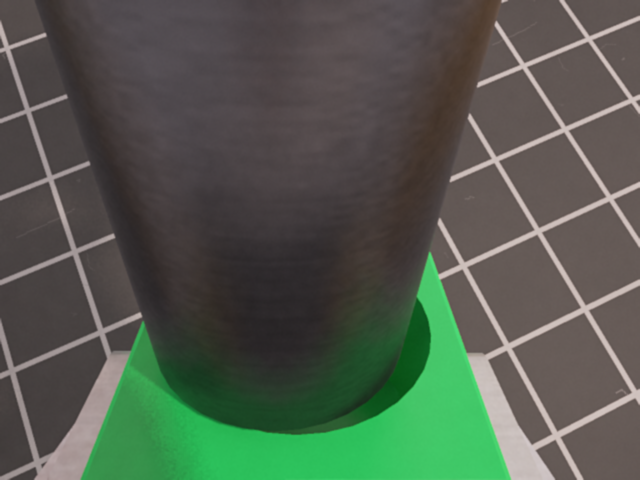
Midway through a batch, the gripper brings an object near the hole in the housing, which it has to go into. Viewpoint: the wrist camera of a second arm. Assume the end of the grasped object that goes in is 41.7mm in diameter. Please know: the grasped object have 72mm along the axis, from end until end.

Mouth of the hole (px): [298, 318]
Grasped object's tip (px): [280, 324]
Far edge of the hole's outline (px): [296, 244]
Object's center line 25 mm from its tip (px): [278, 198]
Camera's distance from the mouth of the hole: 8.9 cm
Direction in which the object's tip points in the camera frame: [-0.03, 0.83, 0.56]
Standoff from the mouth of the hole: 1.2 mm
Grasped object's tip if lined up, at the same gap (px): [298, 313]
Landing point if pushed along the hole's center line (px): [280, 329]

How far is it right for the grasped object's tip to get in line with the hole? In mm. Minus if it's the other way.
3.1

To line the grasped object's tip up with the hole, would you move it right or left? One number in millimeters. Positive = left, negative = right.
-3.1

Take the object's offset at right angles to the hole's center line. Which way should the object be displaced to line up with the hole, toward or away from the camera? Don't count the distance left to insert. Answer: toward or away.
away

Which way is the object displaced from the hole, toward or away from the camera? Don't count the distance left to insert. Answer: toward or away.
toward
